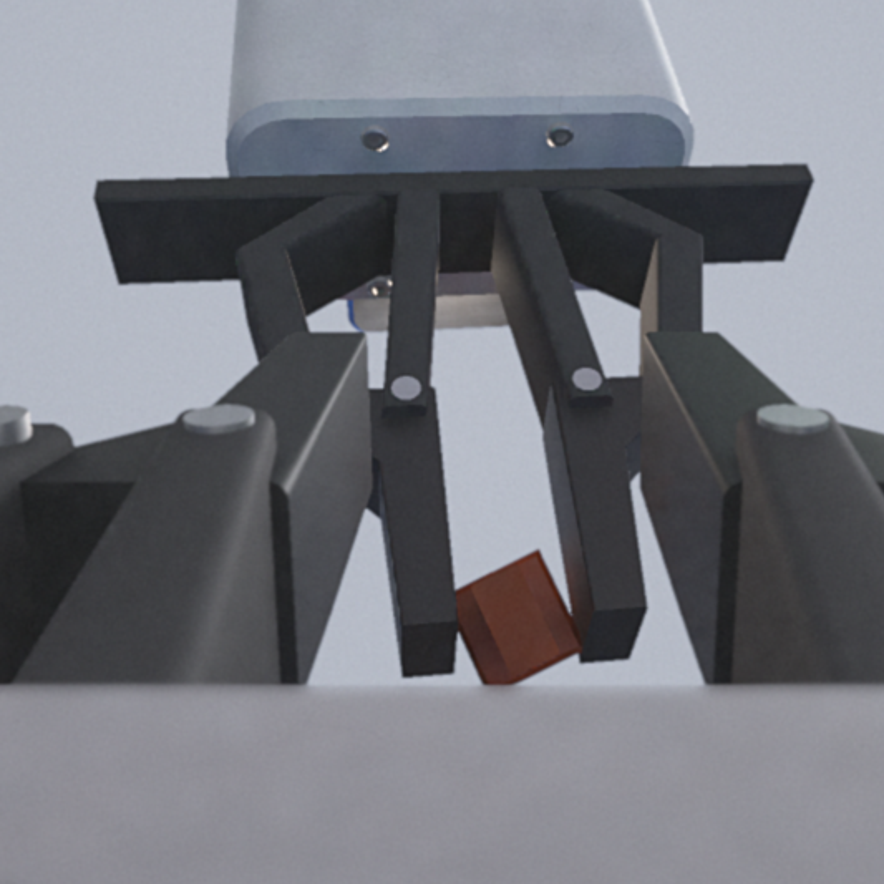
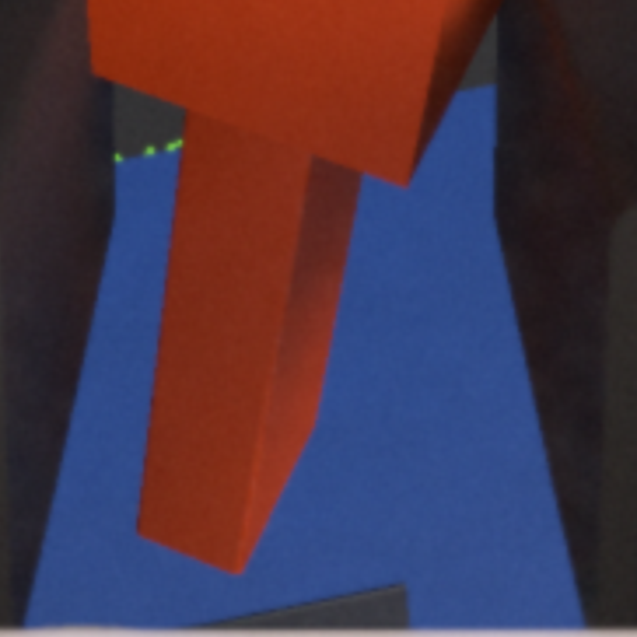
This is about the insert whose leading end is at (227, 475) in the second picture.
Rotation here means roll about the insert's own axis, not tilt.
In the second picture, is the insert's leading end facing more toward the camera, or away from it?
away
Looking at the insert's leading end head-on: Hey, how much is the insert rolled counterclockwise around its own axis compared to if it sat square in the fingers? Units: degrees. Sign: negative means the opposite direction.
21.5
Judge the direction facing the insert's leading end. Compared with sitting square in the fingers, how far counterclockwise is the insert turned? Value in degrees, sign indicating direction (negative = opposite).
21.5
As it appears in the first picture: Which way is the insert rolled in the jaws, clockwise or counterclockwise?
counterclockwise
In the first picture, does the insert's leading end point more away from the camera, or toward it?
toward
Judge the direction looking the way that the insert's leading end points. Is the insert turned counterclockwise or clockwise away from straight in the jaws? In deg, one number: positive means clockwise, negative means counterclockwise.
21.5
